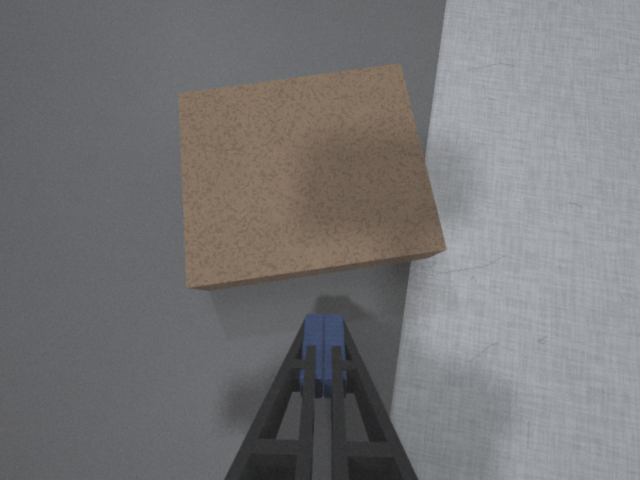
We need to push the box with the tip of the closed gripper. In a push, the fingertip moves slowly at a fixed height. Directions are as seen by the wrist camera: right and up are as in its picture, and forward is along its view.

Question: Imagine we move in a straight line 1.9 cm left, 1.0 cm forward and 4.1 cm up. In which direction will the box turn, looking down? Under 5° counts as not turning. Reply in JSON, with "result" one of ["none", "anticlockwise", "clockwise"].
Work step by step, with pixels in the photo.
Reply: The push goes from [324, 323] to [278, 218].
In the photo, it goes mostly up.
The center of mass is at [304, 176]. Projected to the push's height, it's at [303, 171].
The push's line passes left of the center of mass.
Pushing up, left of the center of mass, turns it clockwise.
Answer: {"result": "clockwise"}

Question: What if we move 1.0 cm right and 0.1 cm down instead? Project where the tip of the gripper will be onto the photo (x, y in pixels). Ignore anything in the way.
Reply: [350, 325]

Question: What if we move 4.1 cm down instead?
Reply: [324, 431]

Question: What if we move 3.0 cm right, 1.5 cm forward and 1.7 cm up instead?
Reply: [391, 274]

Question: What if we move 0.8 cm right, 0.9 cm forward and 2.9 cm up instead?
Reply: [343, 247]
